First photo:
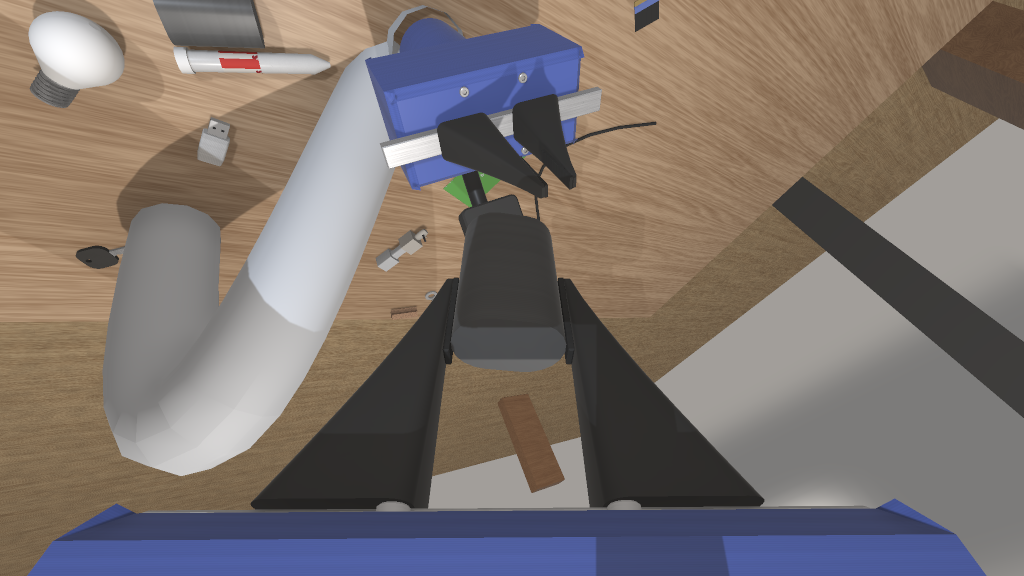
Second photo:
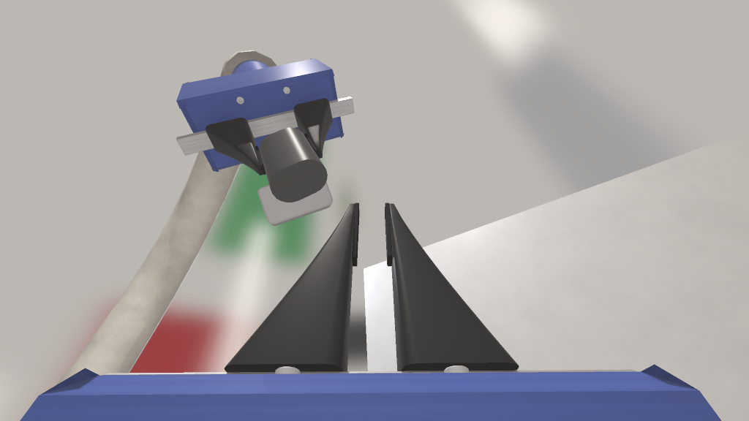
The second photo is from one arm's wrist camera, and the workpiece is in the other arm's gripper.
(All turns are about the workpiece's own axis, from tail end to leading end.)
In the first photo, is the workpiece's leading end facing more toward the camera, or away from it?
away

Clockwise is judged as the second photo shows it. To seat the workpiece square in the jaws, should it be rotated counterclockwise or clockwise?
clockwise

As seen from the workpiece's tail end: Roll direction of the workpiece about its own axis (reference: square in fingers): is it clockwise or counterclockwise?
clockwise

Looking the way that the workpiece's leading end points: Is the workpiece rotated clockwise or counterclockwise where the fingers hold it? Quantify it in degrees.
clockwise, 8.8°

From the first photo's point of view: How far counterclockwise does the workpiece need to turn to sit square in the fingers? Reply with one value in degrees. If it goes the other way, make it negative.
8.8

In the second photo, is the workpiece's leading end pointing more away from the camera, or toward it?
toward
